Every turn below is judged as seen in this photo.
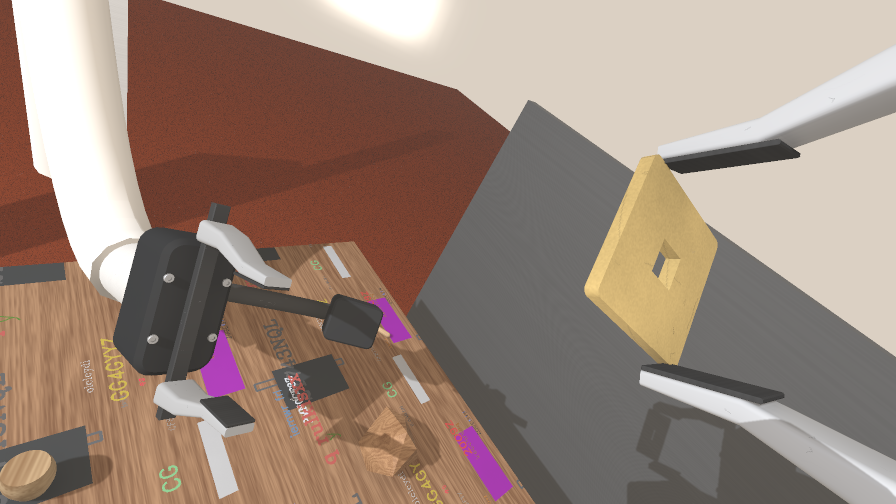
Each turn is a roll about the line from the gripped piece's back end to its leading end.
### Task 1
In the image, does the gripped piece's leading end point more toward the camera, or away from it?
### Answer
Away
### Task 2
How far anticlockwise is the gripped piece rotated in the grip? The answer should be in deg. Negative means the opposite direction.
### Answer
-28
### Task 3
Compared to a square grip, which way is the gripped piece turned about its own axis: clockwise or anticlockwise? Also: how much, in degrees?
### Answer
Clockwise, 28 degrees
